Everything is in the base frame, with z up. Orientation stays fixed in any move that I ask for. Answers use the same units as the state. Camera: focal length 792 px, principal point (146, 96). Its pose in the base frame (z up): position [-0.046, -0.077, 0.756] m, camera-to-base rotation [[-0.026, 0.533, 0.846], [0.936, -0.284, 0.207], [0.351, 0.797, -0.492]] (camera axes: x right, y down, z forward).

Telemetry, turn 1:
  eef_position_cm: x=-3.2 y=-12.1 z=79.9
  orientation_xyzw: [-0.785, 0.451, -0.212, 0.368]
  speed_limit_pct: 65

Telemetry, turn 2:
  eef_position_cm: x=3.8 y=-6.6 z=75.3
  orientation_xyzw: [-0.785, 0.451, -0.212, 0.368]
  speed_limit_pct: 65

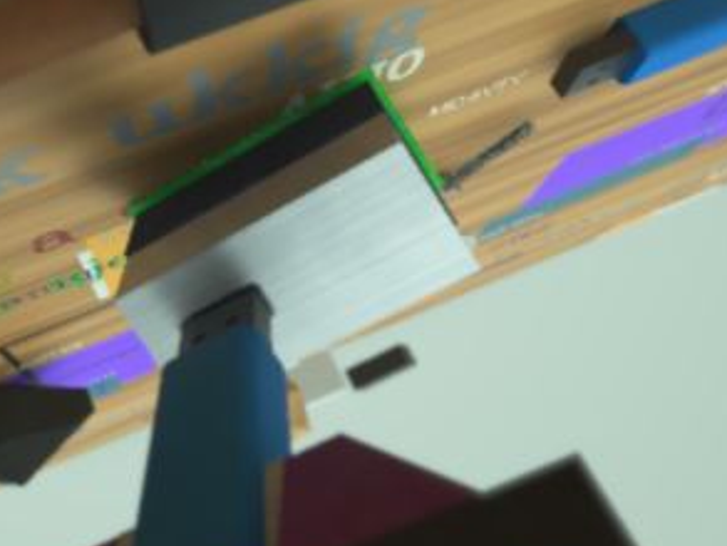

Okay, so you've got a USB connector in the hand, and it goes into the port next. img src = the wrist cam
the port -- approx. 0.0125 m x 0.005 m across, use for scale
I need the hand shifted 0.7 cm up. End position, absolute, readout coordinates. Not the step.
x=3.8 y=-6.6 z=76.0
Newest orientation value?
[-0.785, 0.451, -0.212, 0.368]
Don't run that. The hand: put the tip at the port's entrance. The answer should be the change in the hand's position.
x=0.0 y=0.0 z=0.0
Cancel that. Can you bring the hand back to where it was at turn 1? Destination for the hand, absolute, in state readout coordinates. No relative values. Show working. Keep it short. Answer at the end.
Now at x=3.8 y=-6.6 z=75.3
Move by x=-7.0 y=-5.5 z=4.6
x: 3.8 - 7.0 = -3.2
y: -6.6 - 5.5 = -12.1
z: 75.3 + 4.6 = 79.9
=> x=-3.2 y=-12.1 z=79.9
